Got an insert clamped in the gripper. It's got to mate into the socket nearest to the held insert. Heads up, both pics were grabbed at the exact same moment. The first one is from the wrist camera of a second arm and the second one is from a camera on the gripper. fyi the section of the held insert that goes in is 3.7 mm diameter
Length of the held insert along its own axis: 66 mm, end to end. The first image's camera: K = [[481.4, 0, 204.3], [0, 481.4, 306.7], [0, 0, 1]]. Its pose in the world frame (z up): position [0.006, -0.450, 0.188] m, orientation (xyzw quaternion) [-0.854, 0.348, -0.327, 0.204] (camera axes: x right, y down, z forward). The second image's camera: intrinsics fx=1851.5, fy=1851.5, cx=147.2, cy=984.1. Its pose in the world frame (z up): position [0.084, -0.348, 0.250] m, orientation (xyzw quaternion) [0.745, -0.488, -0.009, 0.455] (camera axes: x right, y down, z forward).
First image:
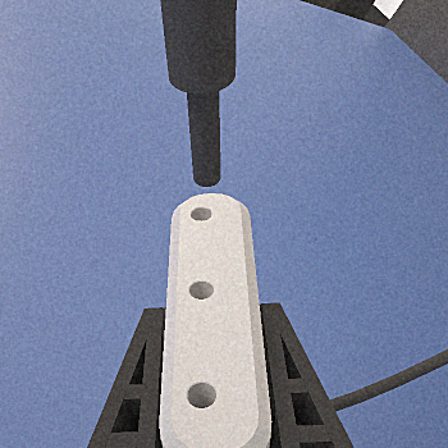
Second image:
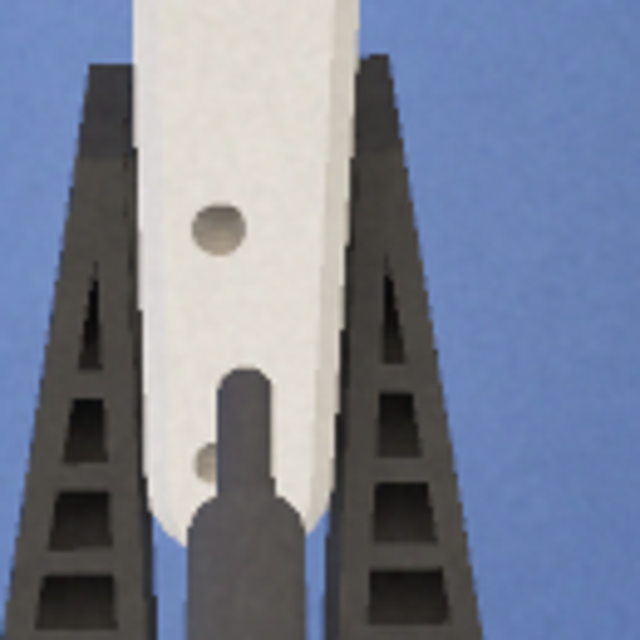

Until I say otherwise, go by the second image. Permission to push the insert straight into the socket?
Not yet. Swing the insert's back end 6 deg nearer to the camera, pivoting on its tip. Shift the insert 1.7 mm to the left. Then guide it straight in.
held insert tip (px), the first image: (207, 178)
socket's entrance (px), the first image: (201, 289)
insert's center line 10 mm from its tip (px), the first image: (203, 110)
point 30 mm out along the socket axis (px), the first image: (190, 120)
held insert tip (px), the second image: (245, 388)
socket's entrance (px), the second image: (219, 231)
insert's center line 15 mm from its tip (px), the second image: (246, 542)
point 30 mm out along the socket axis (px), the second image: (219, 459)
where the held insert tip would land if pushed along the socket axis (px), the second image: (241, 229)
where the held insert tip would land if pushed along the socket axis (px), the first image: (211, 288)
